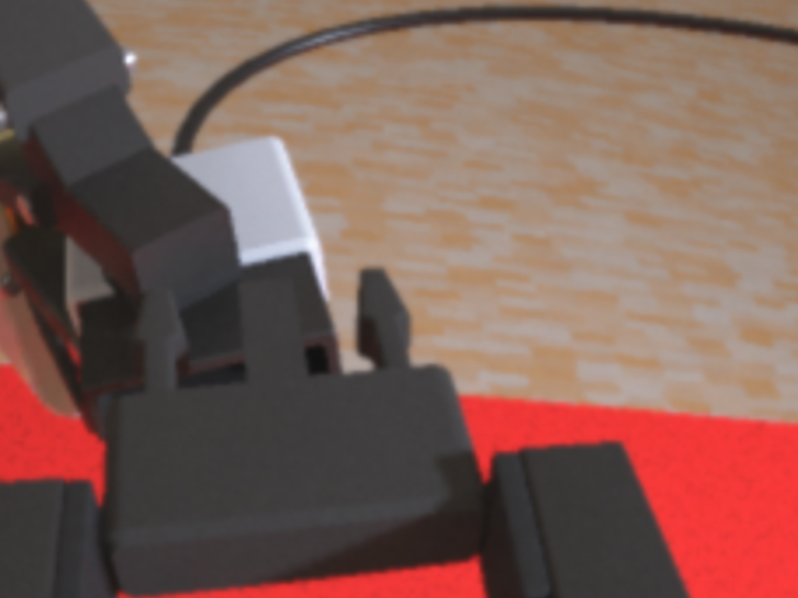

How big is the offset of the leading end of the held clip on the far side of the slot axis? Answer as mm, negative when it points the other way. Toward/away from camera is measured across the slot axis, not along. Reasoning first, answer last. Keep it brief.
Leading end at (266, 300), slot at (214, 389)
Gap along the axis ≈ 8.4 mm
Pushed straight in, it lands at (255, 258)
Its miss has a component of 119.4 px toward the camera
Scale that way ≈ 6.69 px/mm
Offset = 119.4 / 6.69 = 17.8 mm
Answer: -17.8

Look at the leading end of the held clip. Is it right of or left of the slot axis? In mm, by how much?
right, 8.0 mm

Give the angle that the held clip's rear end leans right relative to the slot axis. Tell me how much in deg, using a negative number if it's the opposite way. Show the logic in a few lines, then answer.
Leading end at (266, 300)
30 mm back along its center line: (293, 507)
If it were straight, that would be at (320, 501)
The difference has a component of 27.2 px left
At about 11.64 px/mm, that's 27.2 / 11.64 = 2.3 mm
Its rear end leans asin(2.3 / 30) = 4° that way, so its leading end points right
Answer: -4

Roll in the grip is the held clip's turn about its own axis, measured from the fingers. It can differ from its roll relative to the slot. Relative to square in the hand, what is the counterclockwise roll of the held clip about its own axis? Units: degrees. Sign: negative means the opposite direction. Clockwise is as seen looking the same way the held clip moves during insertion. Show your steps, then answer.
Across its leading end, its midline runs from (147, 312) to (385, 289)
Square in the fingers, that would run from (147, 312) to (385, 289)
So it's rolled about 0°
Answer: 0

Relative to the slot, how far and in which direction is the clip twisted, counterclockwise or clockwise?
It's twisted 5° clockwise.

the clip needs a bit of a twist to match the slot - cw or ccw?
ccw
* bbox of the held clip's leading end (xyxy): [143, 266, 385, 334]
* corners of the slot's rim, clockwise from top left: (94, 396), (325, 342), (332, 382), (108, 434)
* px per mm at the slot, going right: 8.1
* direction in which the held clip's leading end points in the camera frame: [-0.12, -0.71, 0.70]
